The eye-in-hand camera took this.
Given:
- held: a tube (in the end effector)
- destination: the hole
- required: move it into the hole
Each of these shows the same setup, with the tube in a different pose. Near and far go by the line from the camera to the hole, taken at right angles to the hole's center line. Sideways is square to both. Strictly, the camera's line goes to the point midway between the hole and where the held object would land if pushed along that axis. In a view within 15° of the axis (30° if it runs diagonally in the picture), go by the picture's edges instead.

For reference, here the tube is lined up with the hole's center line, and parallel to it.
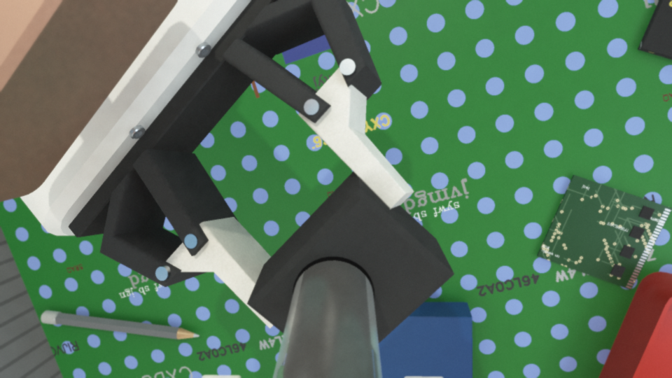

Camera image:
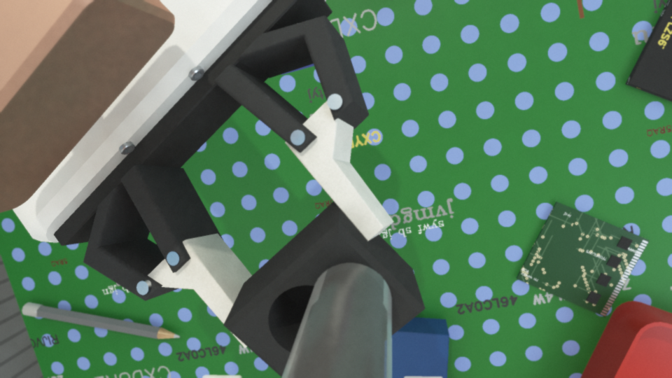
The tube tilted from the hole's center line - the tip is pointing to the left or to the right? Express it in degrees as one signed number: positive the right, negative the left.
+5
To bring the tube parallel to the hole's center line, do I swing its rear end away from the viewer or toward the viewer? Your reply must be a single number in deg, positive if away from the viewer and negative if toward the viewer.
0
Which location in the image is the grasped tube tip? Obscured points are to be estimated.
[351, 298]
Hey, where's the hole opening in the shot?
[307, 321]
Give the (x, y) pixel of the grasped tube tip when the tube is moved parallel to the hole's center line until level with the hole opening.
[351, 293]
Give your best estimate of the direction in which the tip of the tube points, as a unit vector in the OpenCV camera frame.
[0.11, -0.24, 0.96]

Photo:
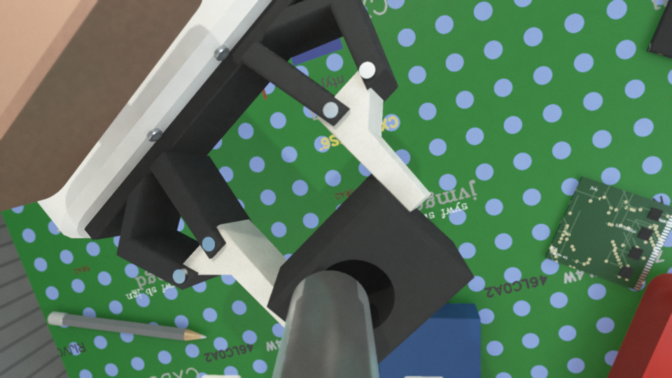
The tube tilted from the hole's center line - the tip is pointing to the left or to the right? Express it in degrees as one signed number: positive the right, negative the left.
-1
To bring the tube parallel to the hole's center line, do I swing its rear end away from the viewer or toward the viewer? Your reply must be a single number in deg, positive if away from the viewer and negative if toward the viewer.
+3
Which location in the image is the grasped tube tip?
[329, 306]
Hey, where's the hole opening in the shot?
[353, 297]
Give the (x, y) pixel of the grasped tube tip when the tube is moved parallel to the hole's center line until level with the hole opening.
[329, 304]
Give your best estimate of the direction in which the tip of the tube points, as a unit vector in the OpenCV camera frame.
[0.01, -0.20, 0.98]

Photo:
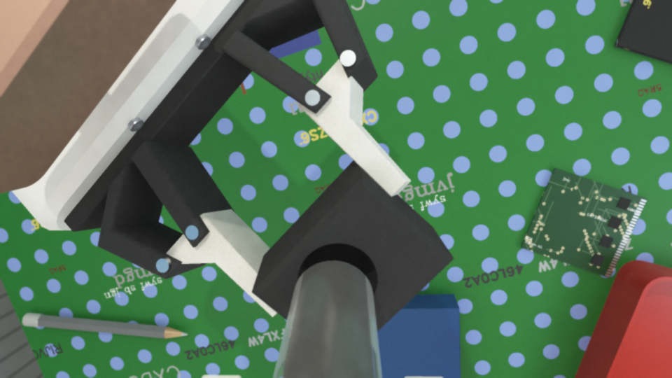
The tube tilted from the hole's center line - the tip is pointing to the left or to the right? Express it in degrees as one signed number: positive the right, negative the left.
+3
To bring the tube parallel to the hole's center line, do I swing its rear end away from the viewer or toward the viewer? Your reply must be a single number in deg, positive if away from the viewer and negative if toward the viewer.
0
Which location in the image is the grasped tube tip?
[333, 295]
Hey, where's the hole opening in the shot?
[337, 280]
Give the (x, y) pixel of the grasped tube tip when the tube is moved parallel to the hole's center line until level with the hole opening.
[333, 288]
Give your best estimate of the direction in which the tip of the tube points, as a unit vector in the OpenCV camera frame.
[0.03, -0.25, 0.97]

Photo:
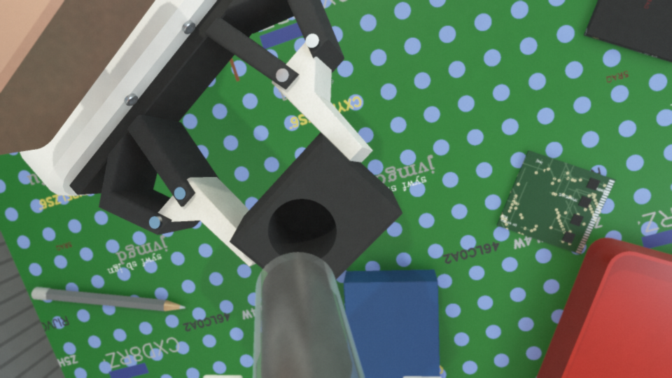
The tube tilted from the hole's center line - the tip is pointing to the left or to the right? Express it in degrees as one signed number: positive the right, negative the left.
-8
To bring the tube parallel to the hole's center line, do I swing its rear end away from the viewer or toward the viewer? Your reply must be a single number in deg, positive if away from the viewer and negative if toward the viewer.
-1
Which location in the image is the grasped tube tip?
[296, 286]
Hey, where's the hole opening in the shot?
[302, 231]
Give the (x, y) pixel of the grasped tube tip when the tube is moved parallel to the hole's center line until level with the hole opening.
[302, 246]
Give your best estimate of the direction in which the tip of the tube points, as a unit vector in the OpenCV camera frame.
[-0.15, -0.30, 0.94]

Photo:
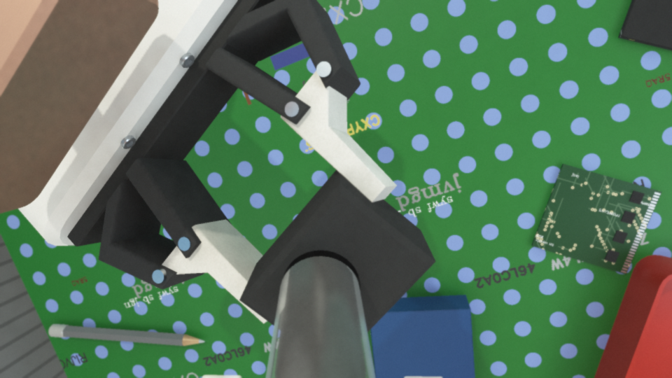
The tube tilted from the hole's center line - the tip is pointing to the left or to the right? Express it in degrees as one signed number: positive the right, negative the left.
-3
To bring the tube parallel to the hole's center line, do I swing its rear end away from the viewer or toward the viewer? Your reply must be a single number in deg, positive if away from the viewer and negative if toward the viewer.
-2
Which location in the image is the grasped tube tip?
[319, 291]
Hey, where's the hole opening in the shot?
[321, 286]
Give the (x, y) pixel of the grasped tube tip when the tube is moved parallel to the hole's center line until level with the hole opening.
[321, 280]
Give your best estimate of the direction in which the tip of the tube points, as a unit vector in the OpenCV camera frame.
[-0.04, -0.28, 0.96]

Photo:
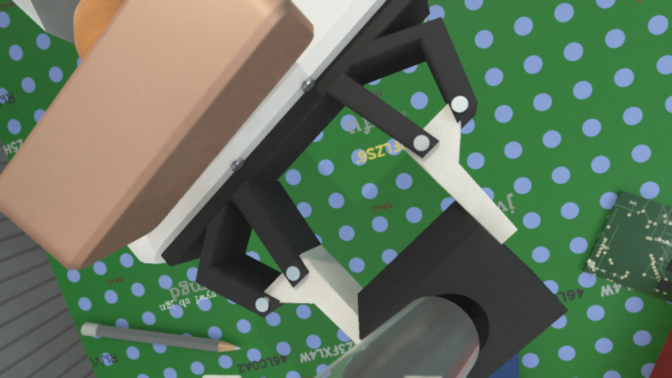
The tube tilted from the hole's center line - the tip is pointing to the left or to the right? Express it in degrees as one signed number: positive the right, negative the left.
+24
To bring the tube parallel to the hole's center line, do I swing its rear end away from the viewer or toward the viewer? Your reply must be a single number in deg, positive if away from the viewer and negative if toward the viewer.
+20
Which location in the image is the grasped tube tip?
[438, 336]
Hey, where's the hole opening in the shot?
[448, 330]
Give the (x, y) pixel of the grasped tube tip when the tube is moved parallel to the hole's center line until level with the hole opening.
[433, 320]
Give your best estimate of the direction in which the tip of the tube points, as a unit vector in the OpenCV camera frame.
[0.51, -0.08, 0.85]

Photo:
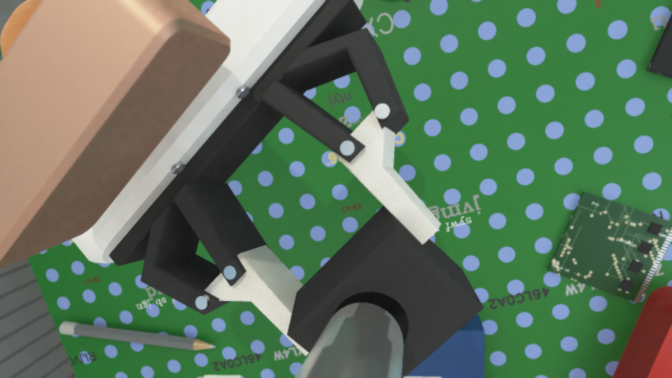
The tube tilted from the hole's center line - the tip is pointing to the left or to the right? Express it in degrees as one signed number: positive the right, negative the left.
+7
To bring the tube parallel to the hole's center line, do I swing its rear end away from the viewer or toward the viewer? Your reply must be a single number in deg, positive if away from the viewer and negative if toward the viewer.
+14
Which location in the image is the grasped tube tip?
[363, 340]
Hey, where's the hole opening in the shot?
[369, 326]
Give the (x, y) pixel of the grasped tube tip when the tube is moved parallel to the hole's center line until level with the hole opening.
[363, 325]
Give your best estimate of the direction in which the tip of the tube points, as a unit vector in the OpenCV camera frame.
[0.17, -0.01, 0.99]
